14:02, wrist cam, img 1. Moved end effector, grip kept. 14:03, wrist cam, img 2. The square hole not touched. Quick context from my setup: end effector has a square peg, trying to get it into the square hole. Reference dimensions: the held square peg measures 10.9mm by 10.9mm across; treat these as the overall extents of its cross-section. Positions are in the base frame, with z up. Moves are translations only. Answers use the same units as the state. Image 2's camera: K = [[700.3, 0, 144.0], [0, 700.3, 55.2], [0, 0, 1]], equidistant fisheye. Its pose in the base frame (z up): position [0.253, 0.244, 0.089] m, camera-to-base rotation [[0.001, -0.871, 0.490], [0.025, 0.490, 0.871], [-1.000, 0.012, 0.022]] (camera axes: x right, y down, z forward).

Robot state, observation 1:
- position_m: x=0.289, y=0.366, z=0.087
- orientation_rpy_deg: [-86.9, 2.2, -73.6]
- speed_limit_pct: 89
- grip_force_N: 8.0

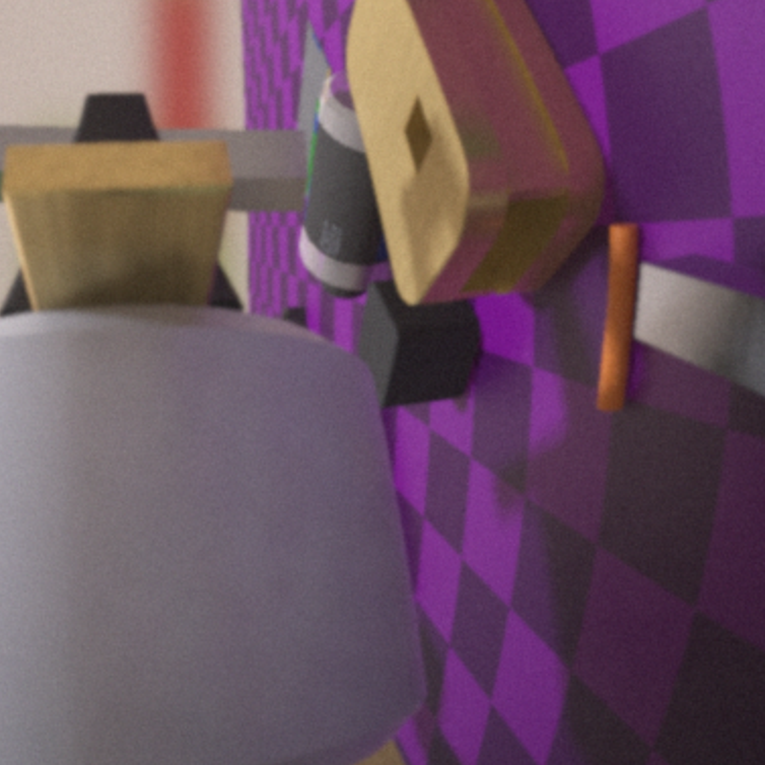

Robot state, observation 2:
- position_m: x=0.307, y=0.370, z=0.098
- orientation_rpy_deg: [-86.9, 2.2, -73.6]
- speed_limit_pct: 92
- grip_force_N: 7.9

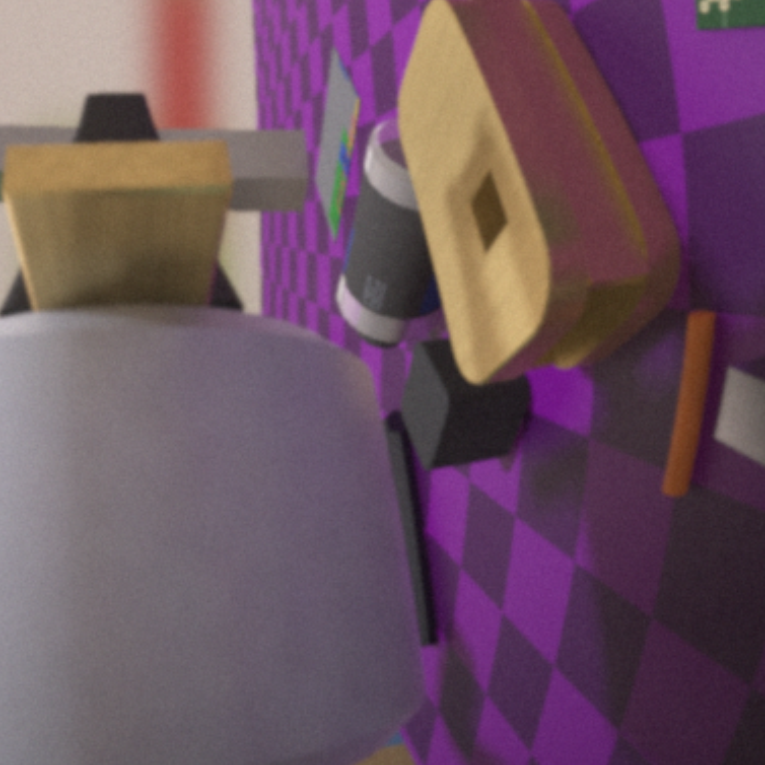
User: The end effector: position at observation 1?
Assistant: x=0.289, y=0.366, z=0.087
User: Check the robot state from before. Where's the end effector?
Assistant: x=0.307, y=0.370, z=0.098
